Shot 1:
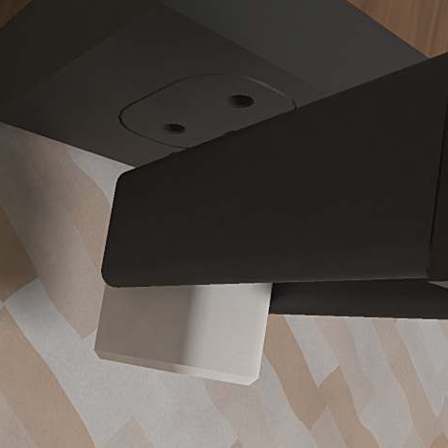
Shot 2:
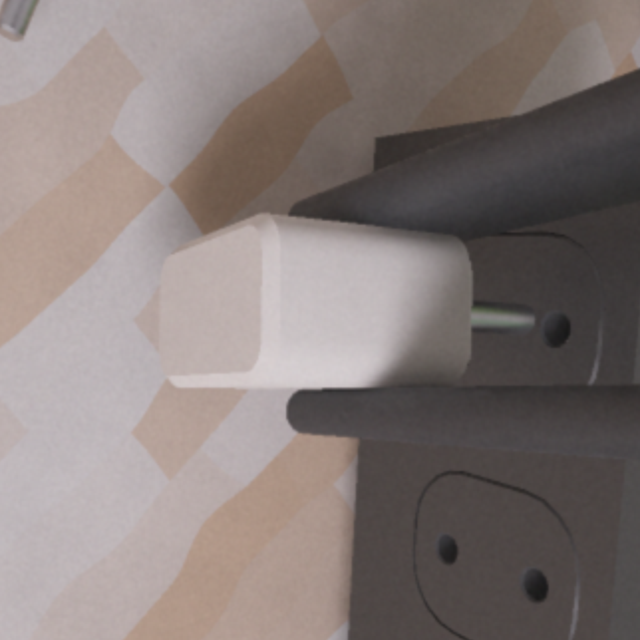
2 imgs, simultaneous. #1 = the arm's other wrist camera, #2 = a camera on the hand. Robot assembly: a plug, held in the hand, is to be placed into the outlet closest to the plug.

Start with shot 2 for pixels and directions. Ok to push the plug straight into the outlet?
No. Tilt the plug's rear end 3° toward the bottom of the picture and 5° toward the viewer, pivoting on its tip. Twist it 8° clockwise, as seen from its rear end. Move the plug 1 mm away from the viewer. Then push it straight in.

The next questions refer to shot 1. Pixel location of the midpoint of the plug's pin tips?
[205, 145]

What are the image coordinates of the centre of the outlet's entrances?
[203, 116]

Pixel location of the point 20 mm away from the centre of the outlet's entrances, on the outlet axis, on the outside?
[197, 210]

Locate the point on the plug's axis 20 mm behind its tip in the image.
[189, 241]

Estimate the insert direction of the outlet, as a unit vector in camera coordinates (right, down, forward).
[0.08, -0.99, 0.15]

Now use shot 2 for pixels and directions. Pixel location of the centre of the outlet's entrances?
[505, 324]

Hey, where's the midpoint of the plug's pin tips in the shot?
[480, 324]

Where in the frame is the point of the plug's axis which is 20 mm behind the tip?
[371, 318]

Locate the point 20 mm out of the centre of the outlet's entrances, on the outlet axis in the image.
[409, 324]

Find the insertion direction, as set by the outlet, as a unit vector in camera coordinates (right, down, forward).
[0.85, -0.04, 0.52]

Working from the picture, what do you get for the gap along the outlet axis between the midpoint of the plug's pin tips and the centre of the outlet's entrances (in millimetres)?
6

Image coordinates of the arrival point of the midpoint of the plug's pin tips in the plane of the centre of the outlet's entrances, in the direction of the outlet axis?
[510, 324]

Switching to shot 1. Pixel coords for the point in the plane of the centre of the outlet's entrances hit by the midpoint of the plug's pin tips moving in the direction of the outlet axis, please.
[206, 114]
